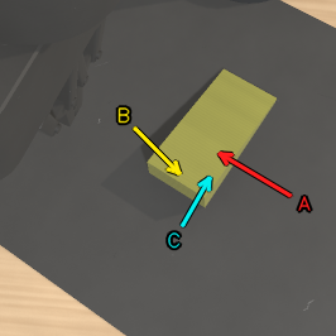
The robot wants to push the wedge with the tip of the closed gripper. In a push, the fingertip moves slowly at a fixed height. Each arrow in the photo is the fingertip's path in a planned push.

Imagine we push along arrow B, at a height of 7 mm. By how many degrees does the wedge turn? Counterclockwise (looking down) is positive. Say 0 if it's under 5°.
31
